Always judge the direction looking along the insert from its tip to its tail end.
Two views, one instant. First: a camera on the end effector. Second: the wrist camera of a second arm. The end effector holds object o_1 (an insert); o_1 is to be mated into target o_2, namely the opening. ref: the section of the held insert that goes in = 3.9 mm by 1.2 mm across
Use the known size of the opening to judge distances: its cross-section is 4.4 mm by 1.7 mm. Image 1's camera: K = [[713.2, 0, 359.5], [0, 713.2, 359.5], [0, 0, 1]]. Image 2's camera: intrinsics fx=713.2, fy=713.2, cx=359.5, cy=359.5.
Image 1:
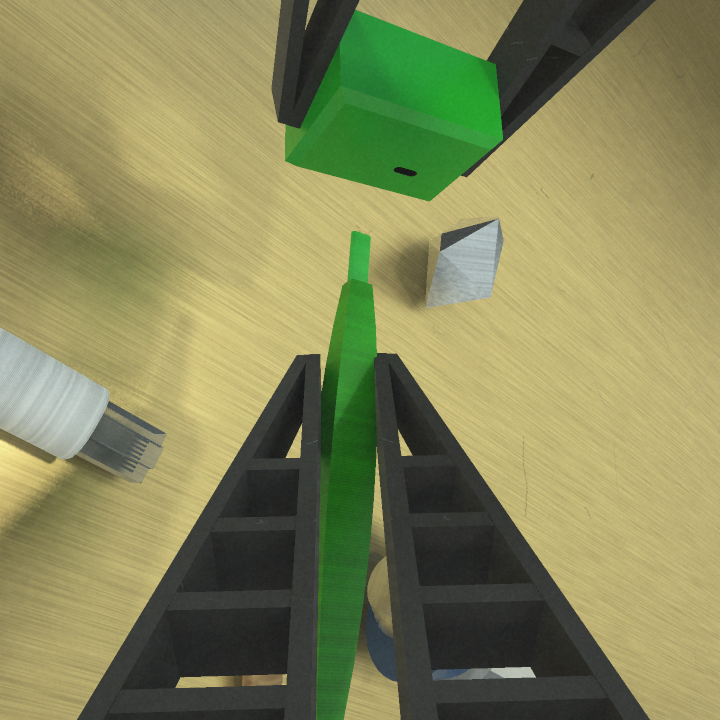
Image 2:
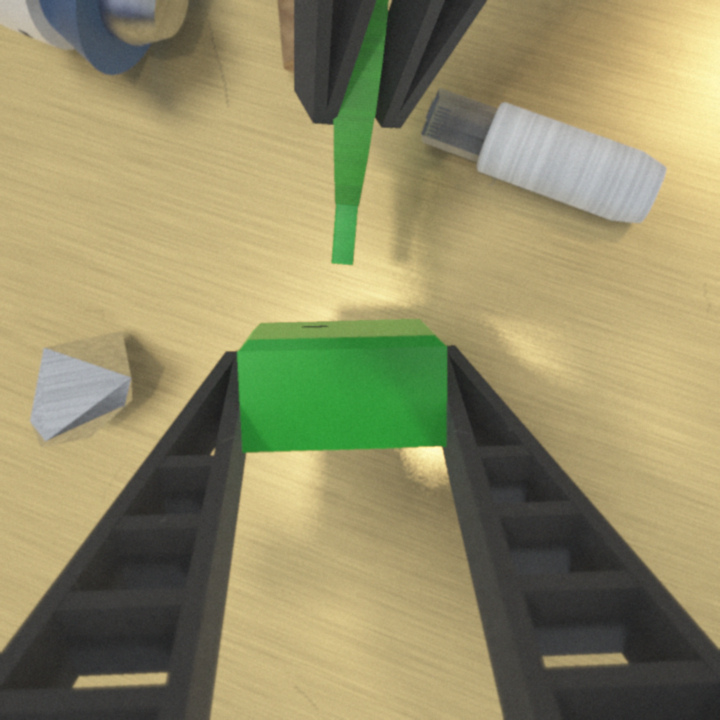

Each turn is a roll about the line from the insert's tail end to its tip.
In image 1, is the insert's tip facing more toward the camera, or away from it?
Away

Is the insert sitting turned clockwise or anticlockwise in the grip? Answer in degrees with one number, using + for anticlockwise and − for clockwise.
28
